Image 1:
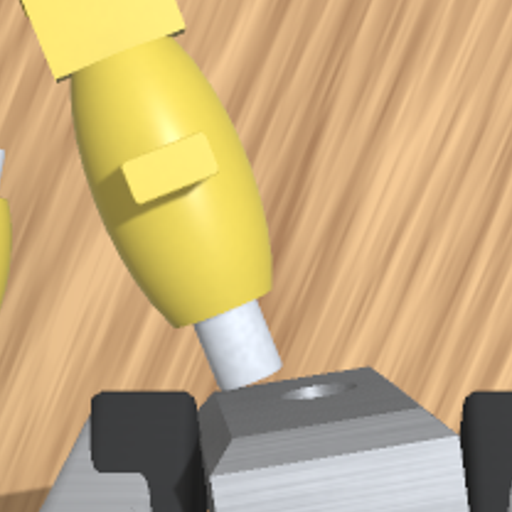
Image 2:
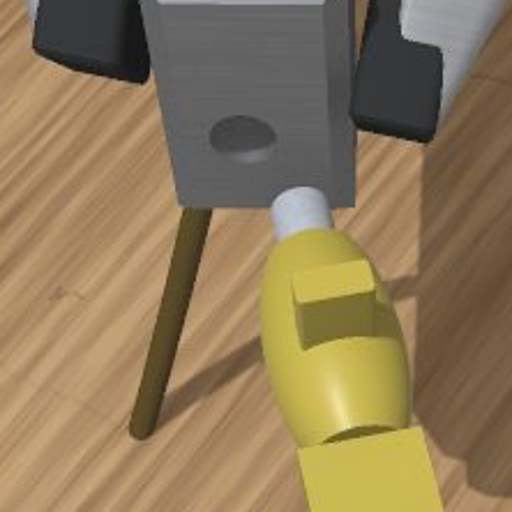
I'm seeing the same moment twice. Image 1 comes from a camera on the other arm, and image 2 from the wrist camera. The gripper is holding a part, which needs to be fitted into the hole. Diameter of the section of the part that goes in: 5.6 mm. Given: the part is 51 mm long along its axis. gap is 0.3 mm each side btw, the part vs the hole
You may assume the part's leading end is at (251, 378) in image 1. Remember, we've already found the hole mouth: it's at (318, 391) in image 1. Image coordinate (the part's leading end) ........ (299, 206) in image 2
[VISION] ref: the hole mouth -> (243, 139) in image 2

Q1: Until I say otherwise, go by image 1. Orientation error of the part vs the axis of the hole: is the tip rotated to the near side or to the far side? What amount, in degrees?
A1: Far side, 1 degree
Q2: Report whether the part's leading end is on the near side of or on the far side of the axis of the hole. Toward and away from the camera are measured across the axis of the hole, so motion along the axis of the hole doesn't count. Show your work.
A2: Image 1: tip at (251, 378), hole at (318, 391)
Image 2: tip at (299, 206), hole at (243, 139)
Let g be the gap along the axis, d the offset away from image 1's camera, and s the offset to the right in image 1
s ≈ -5.2 mm
In image 1 it looks 1.8 mm out along the axis: 0.99 g + 0.14 d = 1.8
In image 2 it looks 5.5 mm out along the axis: 0.75 g + 0.67 d + 0.04 s = 5.5
Solving: g = 0.7 mm, d = 7.7 mm
Answer: Far side
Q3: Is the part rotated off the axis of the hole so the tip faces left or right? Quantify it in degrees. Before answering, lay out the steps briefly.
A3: Tip at (251, 378)
30 mm back along its center line: (109, 27)
If it were straight, that would be at (192, 4)
The difference has a component of 85.4 px left
At about 12.75 px/mm, that's 85.4 / 12.75 = 6.7 mm
Its back end leans asin(6.7 / 30) = 13° that way, so its tip points right
Answer: Right, 13 degrees
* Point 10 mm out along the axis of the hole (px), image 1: (299, 263)
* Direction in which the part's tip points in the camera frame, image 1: [0.36, 0.90, 0.22]
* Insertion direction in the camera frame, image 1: [0.15, 0.97, 0.22]
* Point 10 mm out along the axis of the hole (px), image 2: (238, 228)
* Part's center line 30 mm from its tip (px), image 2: (365, 475)
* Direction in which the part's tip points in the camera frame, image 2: [-0.22, -0.89, 0.41]
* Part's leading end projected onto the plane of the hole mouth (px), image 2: (299, 200)
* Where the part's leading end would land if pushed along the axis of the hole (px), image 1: (252, 387)
